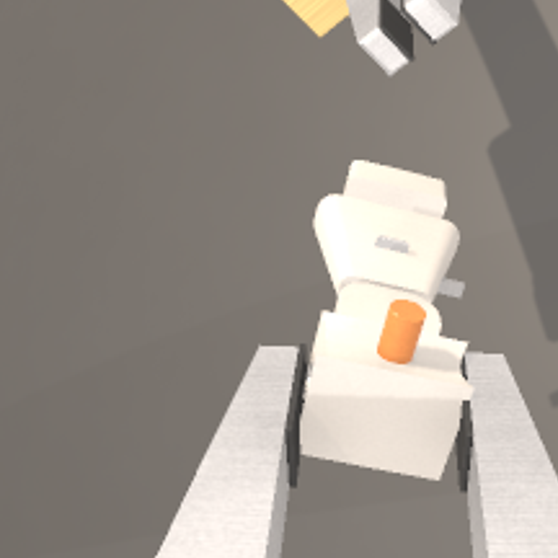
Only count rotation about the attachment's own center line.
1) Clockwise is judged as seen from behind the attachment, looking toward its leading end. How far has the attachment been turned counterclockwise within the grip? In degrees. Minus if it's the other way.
-12.3

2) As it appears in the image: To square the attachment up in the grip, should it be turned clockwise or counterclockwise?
Counterclockwise

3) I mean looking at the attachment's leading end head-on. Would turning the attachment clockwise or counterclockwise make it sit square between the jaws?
Clockwise

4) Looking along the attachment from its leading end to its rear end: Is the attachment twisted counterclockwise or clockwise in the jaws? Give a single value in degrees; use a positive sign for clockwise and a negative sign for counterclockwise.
-12.3
